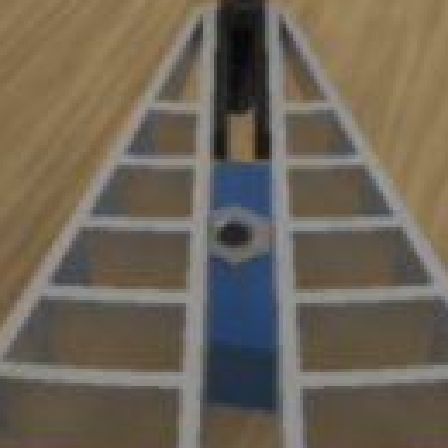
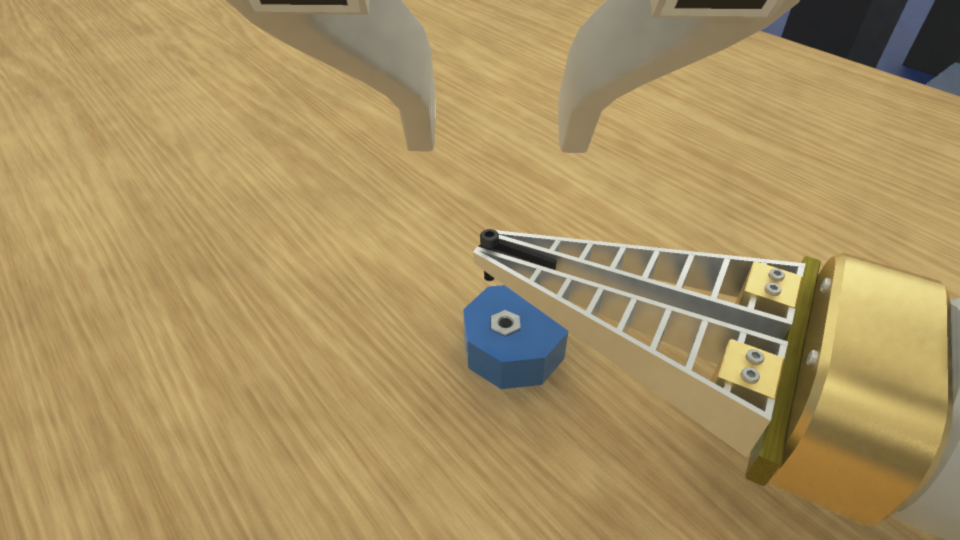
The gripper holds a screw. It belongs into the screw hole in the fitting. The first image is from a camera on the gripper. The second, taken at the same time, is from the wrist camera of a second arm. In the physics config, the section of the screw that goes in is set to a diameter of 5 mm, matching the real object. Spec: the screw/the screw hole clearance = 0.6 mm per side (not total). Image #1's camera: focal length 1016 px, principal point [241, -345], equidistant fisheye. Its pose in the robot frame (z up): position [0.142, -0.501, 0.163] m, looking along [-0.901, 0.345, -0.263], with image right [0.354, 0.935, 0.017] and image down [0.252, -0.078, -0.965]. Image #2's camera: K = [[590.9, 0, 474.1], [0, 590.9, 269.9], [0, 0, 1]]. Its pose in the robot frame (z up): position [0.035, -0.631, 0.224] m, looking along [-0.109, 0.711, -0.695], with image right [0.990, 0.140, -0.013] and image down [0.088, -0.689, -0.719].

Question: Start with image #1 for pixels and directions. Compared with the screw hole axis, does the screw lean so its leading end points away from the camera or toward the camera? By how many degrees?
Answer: 1° toward

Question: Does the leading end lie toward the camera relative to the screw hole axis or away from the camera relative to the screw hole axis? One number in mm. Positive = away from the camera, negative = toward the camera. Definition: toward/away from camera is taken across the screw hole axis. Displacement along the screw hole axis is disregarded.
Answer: 8.5

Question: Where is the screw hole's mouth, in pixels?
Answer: [233, 232]

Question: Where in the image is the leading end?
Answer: [237, 107]

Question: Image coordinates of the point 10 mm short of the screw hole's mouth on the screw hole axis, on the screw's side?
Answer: [234, 195]

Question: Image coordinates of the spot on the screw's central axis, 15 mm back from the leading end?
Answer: [240, 39]

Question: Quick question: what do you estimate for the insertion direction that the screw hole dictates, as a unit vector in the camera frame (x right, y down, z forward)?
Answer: [-0.02, 0.96, 0.26]

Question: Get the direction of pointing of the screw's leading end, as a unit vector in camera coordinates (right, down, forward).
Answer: [-0.04, 0.97, 0.25]

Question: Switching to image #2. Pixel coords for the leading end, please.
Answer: [489, 277]

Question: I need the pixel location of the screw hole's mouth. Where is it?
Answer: [505, 321]

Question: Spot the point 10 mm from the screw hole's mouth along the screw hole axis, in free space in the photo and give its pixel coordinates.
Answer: [506, 306]

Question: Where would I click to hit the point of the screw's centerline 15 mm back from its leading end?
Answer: [489, 251]

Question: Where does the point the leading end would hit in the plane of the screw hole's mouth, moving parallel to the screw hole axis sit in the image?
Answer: [489, 314]

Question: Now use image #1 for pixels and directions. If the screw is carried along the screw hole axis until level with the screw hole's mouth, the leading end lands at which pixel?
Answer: [235, 200]

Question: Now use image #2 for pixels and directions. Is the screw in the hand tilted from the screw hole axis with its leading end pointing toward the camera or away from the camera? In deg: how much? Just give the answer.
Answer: 1° toward
